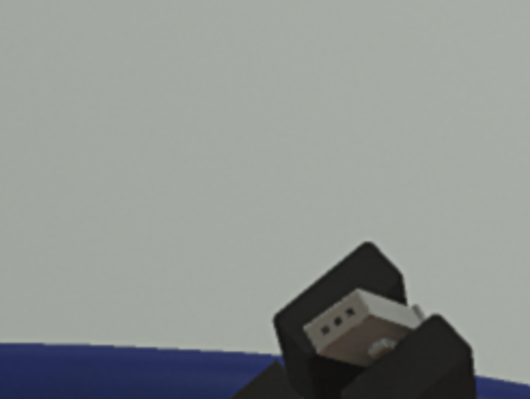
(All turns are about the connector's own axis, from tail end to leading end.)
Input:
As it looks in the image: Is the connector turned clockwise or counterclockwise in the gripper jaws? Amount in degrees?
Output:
Clockwise, 11 degrees

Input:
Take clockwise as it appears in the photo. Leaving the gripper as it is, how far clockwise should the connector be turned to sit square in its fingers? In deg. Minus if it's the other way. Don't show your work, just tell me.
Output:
-11
